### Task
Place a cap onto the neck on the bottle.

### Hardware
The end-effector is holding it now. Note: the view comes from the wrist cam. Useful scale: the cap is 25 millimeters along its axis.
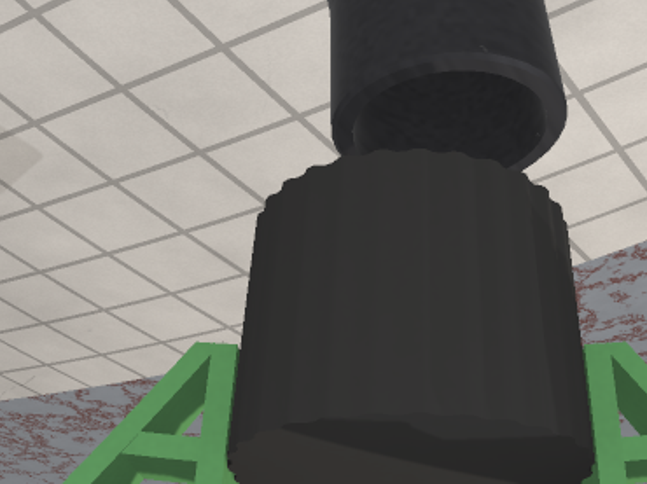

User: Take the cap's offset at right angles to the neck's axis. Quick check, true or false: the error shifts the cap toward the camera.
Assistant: True
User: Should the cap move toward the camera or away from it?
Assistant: away
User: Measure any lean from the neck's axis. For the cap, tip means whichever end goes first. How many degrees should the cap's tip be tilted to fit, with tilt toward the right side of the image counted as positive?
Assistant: -3°
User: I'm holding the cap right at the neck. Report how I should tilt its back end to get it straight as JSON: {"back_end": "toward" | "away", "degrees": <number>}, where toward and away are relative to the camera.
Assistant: {"back_end": "away", "degrees": 4}
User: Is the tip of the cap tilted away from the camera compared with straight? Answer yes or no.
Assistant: yes
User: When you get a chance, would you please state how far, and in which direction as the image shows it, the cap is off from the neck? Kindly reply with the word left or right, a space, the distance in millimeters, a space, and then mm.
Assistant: left 5 mm
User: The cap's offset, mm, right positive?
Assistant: -5 mm
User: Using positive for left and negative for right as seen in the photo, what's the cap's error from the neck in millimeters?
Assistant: +5 mm
